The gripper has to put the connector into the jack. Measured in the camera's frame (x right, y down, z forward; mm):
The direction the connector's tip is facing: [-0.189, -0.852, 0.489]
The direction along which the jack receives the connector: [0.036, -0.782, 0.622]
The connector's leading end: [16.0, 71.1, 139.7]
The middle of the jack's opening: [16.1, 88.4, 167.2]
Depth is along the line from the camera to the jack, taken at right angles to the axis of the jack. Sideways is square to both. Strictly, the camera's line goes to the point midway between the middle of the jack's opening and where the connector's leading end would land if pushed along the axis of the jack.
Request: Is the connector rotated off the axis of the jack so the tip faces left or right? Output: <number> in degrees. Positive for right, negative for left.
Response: -12.1
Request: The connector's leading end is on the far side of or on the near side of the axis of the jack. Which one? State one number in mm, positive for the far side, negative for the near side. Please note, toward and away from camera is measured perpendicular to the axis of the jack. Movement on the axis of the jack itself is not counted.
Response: -32.1
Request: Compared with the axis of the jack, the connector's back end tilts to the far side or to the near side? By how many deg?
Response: Far side, 9.8°
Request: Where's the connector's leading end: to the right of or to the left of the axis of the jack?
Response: Right
